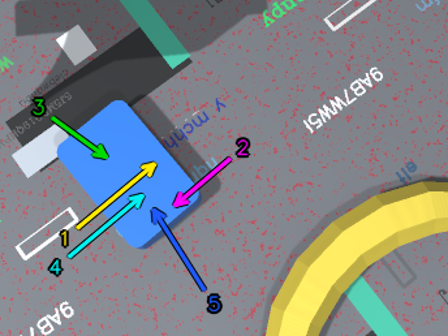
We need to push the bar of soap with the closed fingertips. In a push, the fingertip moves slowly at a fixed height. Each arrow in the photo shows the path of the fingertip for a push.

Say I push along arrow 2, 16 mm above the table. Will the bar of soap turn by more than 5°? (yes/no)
yes
